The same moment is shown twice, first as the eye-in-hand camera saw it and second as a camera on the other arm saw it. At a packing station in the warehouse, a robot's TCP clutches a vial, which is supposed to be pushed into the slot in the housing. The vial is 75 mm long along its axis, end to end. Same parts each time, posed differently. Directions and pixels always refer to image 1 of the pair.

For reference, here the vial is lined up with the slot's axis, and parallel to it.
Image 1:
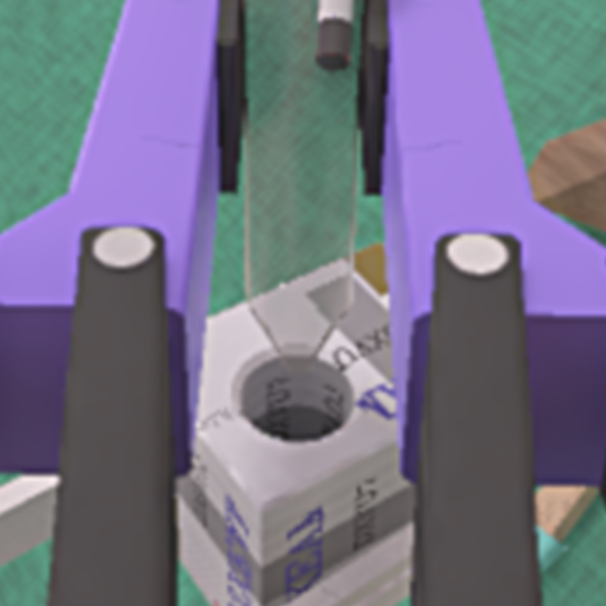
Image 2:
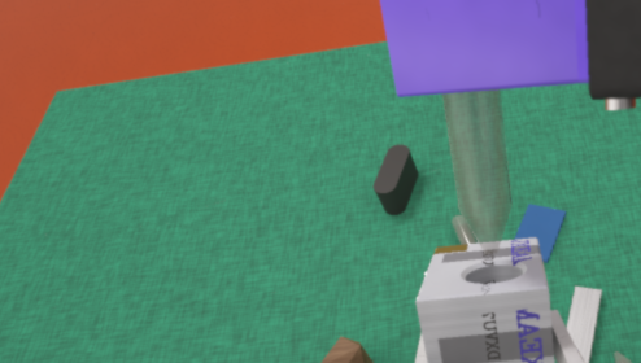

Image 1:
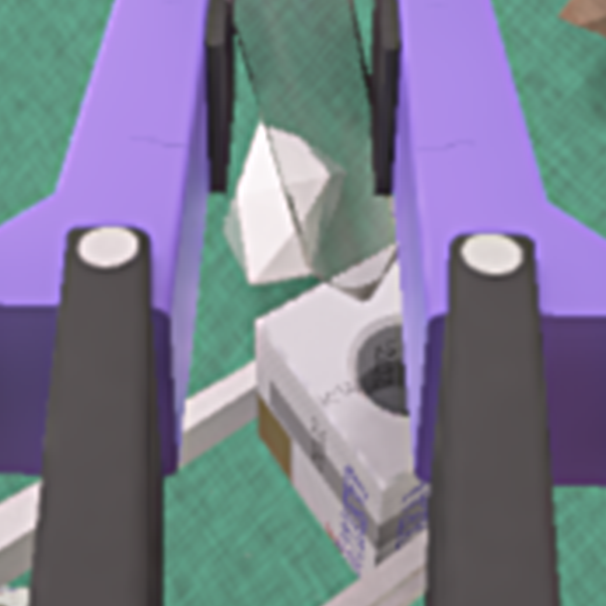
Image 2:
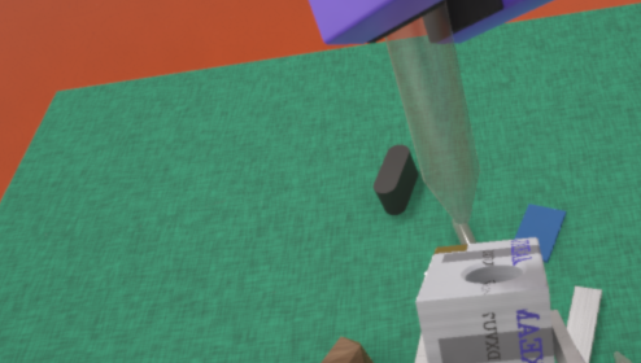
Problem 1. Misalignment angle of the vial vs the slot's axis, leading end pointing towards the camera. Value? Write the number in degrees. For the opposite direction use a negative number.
-3

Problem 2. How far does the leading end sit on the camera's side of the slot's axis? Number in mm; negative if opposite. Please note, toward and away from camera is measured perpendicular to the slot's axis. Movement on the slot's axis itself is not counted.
-1
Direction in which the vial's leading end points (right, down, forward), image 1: [0.18, 0.65, 0.74]

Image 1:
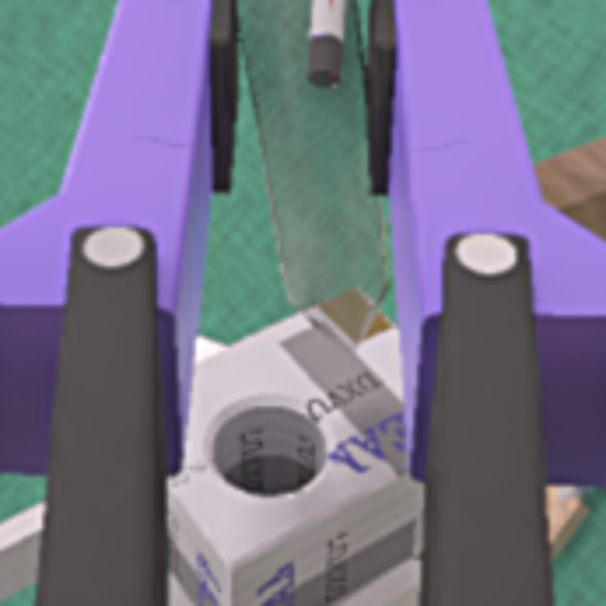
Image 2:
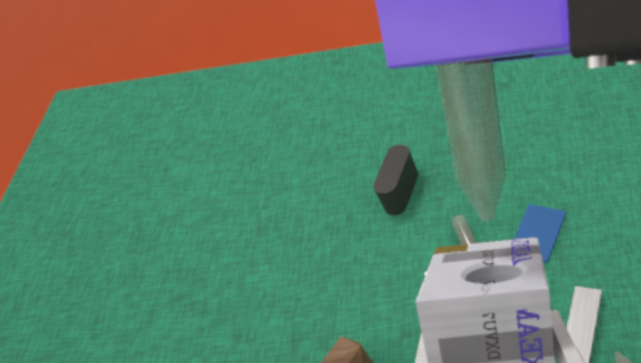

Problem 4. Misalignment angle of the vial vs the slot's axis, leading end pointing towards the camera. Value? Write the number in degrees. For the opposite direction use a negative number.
-4

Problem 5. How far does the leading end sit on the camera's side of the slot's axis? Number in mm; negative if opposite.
-8
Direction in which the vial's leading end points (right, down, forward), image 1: [0.13, 0.79, 0.60]

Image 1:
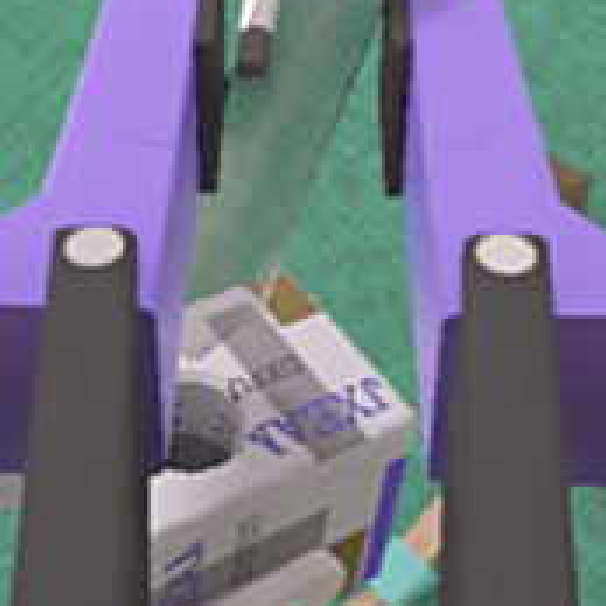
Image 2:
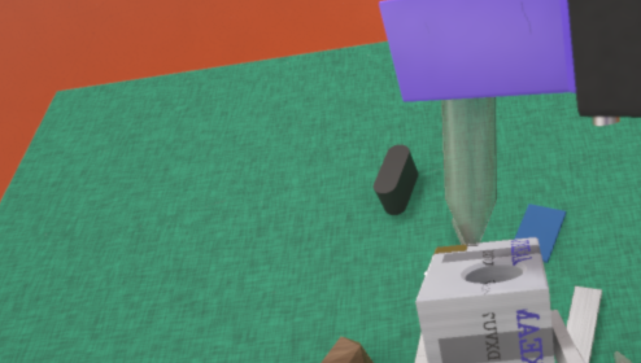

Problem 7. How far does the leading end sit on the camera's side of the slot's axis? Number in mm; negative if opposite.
-6
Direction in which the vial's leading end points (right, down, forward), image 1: [-0.29, 0.80, 0.53]

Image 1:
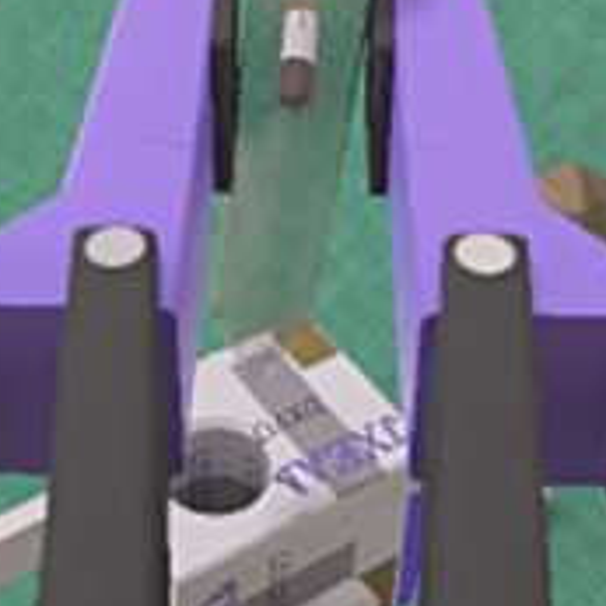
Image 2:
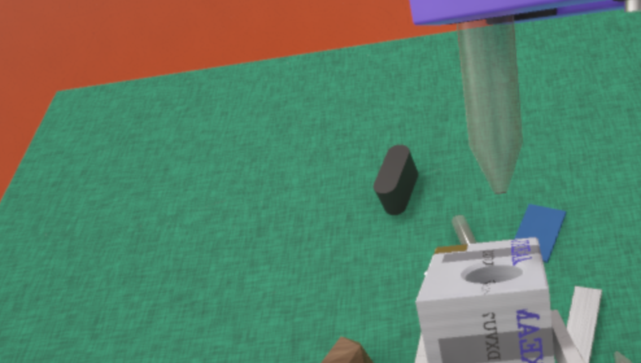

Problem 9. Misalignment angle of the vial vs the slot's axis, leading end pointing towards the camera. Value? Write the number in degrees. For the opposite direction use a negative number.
2

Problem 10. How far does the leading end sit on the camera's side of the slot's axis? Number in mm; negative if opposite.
2
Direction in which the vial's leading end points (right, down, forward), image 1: [-0.12, 0.85, 0.51]
